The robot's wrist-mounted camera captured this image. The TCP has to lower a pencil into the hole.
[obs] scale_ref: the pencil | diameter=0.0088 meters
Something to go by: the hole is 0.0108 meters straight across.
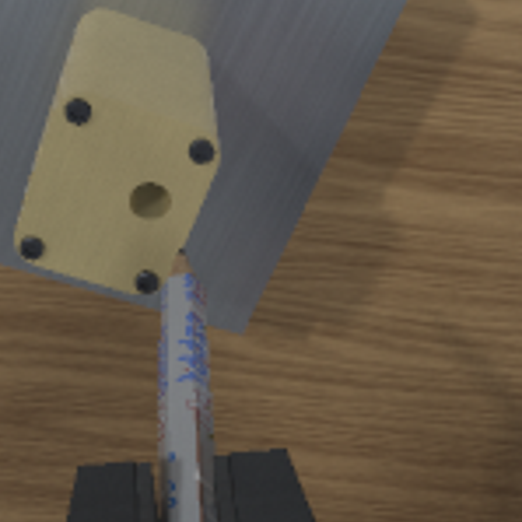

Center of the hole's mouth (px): x=149, y=201
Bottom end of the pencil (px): x=180, y=249
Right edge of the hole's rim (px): x=171, y=201
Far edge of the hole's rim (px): x=150, y=219
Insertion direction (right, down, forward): [0.02, -0.46, 0.89]
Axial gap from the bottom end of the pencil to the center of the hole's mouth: 33.9 mm
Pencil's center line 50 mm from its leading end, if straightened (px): x=186, y=411
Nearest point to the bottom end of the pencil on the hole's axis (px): x=147, y=276
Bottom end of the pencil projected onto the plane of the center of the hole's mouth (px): x=178, y=176

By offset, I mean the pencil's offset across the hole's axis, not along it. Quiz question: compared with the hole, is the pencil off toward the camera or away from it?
Toward it

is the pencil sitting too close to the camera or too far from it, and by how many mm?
too close to the camera, 7.1 mm

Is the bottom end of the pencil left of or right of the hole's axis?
Right

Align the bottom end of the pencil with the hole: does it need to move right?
No
